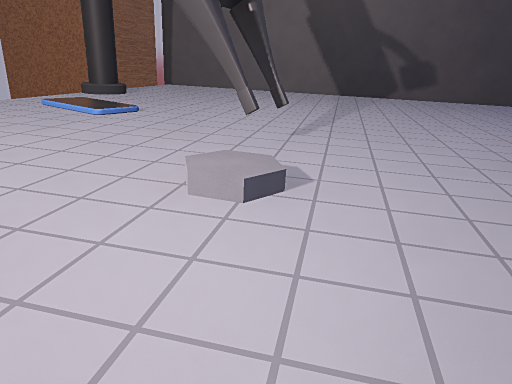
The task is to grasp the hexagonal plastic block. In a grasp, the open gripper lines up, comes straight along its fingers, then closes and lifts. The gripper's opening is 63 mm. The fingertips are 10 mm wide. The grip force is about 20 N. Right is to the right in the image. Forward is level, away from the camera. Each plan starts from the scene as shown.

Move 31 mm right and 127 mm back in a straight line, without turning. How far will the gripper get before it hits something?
All the way

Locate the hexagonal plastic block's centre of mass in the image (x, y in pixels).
(233, 173)

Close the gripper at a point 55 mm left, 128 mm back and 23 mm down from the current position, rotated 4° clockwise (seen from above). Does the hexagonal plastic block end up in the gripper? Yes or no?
No
